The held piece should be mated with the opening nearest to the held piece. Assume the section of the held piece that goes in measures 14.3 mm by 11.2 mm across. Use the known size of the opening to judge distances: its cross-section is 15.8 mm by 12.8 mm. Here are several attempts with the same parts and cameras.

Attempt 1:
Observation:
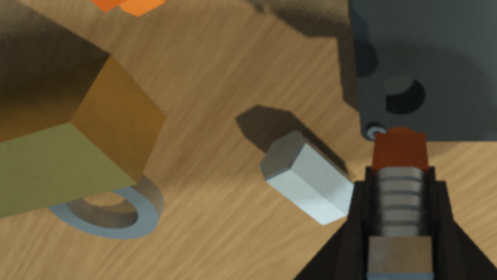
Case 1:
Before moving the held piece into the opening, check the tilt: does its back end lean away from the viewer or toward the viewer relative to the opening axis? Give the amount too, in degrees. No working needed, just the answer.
0°

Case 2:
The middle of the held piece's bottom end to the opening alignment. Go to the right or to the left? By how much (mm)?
0.0 mm

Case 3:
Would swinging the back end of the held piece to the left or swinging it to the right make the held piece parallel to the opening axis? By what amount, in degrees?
0°
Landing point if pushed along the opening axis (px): (400, 95)

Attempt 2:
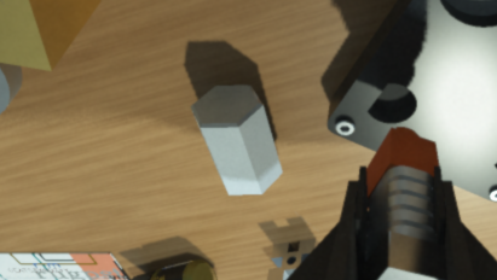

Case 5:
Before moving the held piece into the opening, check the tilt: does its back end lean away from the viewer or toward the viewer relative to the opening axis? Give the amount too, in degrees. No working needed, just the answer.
0°

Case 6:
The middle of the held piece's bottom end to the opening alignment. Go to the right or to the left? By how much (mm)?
2.8 mm left

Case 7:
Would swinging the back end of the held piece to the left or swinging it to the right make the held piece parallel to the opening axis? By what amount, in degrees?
0°
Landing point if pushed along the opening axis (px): (400, 109)

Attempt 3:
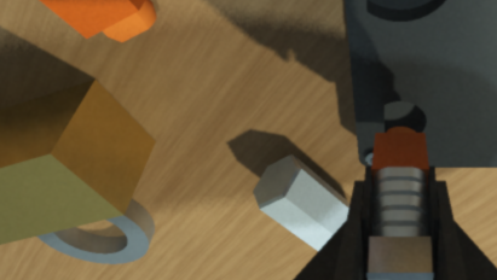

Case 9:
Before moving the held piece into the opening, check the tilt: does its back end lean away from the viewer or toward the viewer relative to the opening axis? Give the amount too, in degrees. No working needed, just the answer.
0°

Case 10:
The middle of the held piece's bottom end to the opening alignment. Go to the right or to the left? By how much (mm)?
0.0 mm

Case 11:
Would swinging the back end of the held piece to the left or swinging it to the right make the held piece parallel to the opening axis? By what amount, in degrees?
0°
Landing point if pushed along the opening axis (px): (400, 121)

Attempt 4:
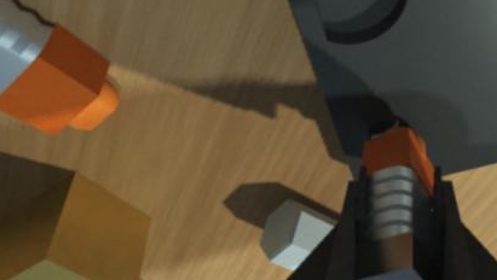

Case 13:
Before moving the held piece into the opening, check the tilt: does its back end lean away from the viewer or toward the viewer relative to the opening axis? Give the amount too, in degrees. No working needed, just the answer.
0°

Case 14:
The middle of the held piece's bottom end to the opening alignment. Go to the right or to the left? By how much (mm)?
3.3 mm left

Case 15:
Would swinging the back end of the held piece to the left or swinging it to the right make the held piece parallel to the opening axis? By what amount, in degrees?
10° right
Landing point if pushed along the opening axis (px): (399, 139)

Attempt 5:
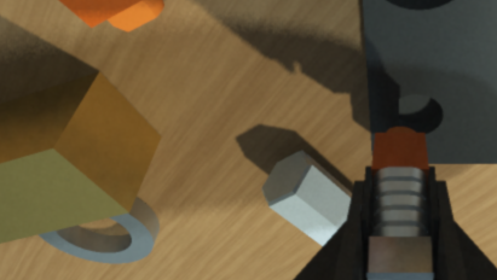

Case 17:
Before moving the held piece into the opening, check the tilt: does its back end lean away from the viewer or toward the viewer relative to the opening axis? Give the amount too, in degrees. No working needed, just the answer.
0°

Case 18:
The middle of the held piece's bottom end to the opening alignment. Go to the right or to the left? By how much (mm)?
4.7 mm right

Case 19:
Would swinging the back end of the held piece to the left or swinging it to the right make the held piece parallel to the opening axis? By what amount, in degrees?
0°
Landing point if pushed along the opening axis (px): (400, 128)

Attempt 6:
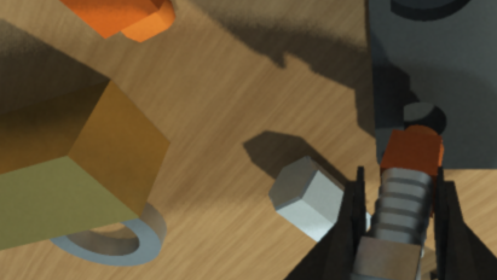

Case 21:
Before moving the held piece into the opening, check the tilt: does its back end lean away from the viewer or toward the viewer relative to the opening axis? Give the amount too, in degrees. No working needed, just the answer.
3° away

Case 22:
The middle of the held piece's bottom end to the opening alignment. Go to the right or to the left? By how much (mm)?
0.1 mm right

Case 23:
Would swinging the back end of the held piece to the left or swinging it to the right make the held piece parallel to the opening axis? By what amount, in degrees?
11° right
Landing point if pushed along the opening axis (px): (419, 123)

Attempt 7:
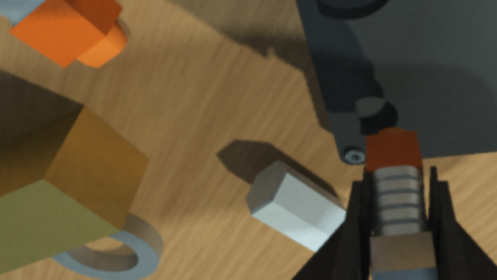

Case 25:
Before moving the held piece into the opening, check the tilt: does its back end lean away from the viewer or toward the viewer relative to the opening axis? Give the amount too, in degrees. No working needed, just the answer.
1° toward

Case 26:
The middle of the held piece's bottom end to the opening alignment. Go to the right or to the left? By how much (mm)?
5.8 mm left

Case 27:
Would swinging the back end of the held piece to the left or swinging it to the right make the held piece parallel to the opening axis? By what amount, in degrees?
3° left
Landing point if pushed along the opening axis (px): (391, 114)
